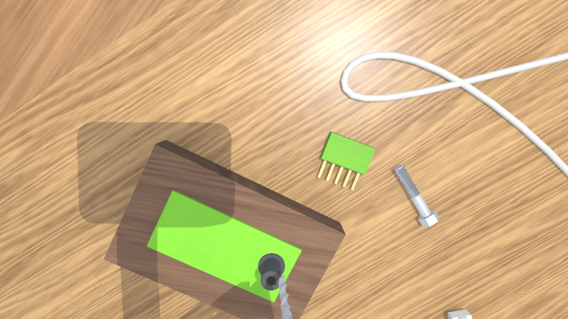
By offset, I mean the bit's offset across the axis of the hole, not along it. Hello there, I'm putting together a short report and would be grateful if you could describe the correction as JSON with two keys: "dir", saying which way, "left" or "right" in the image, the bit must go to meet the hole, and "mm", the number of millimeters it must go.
{"dir": "left", "mm": 5.3}

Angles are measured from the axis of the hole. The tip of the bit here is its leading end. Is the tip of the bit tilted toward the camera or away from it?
away

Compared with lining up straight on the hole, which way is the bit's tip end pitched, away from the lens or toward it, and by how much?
Away from the lens, 3°

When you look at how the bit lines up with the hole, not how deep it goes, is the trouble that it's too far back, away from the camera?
No

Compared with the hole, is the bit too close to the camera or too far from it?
Too close

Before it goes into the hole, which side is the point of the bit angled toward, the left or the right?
It's angled toward the left.
